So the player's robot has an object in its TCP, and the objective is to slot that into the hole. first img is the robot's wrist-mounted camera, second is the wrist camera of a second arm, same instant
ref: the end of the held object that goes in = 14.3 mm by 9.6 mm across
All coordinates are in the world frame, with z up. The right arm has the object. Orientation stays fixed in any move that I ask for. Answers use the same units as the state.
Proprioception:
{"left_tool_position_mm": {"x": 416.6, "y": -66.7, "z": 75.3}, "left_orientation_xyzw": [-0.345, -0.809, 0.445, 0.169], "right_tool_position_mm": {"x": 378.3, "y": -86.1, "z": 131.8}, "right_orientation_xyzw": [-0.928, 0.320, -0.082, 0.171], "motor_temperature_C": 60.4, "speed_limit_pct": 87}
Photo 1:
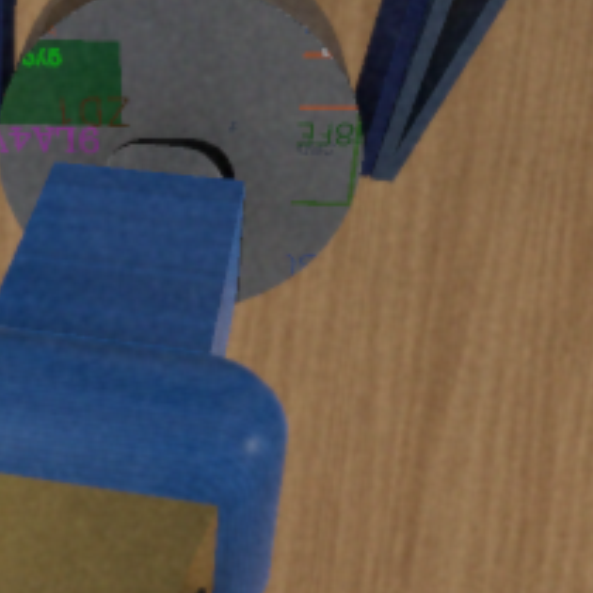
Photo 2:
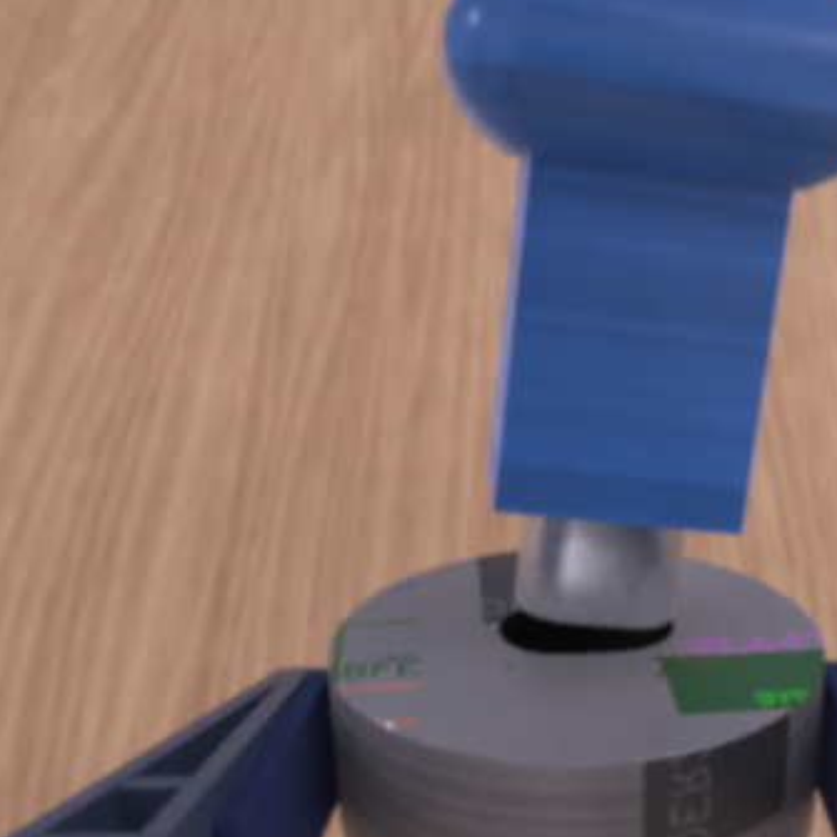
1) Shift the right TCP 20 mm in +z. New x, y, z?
{"x": 378.3, "y": -86.1, "z": 151.8}
